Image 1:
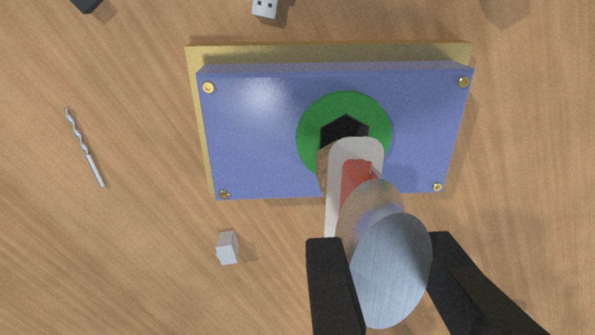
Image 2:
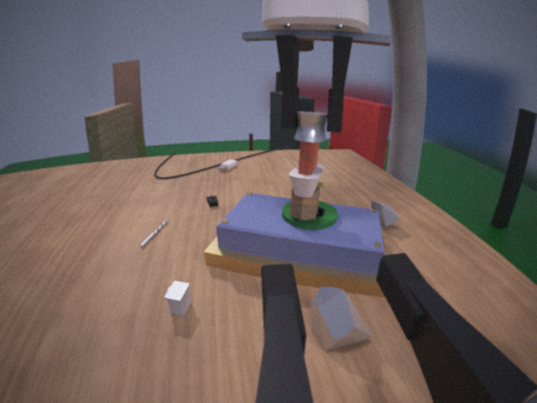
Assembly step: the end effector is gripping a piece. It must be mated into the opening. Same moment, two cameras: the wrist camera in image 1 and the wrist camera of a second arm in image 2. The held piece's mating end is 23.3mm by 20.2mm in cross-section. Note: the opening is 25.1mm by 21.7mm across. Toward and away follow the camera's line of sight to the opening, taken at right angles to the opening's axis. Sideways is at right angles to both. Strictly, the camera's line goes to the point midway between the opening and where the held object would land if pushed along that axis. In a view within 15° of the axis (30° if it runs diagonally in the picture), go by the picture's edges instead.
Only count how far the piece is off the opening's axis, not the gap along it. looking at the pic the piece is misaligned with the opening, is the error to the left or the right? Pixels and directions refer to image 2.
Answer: to the left

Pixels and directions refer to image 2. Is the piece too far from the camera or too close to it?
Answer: Too close to the camera, by 10 mm.

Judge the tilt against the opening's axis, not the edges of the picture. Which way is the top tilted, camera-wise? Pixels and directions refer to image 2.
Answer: Away from the camera.

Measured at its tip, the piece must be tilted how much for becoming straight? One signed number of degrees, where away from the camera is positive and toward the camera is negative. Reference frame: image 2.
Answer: +4.8°

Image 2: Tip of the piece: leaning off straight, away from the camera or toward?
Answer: Toward
